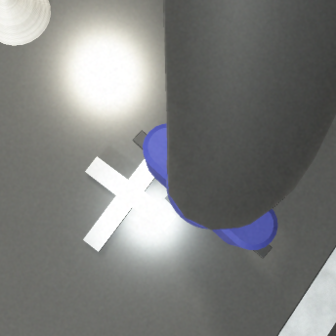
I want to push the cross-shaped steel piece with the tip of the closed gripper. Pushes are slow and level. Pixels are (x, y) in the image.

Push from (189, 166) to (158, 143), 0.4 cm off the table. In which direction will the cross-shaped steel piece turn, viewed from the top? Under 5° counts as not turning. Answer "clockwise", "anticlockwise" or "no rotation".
anticlockwise

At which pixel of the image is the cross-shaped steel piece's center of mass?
(130, 193)
